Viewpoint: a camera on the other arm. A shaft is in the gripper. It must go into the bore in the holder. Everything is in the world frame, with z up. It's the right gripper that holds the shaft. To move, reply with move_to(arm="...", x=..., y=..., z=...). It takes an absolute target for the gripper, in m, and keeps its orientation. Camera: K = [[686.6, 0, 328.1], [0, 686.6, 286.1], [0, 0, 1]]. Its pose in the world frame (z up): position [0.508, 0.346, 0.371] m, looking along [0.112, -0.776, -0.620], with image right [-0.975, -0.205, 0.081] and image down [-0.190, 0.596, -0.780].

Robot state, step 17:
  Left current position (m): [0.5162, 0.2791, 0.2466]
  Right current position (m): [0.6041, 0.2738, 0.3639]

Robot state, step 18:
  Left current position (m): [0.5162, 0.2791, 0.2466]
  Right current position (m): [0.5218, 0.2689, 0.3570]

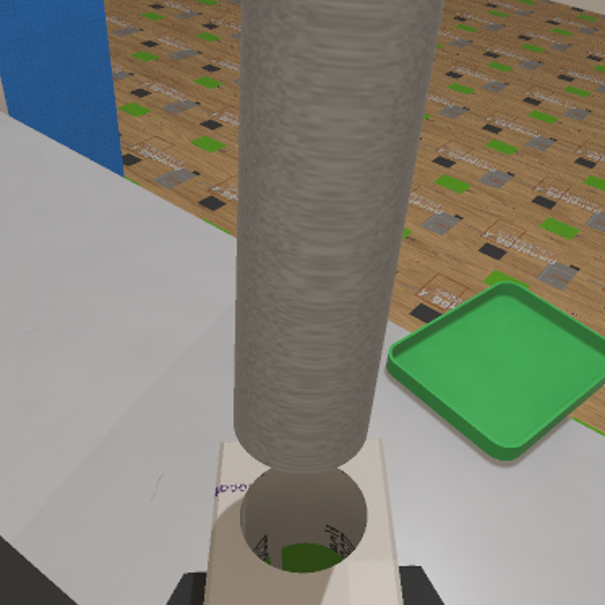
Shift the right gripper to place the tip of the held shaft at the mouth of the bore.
move_to(arm="right", x=0.5194, y=0.2725, z=0.3408)
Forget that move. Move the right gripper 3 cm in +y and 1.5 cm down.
move_to(arm="right", x=0.5218, y=0.2989, z=0.3420)
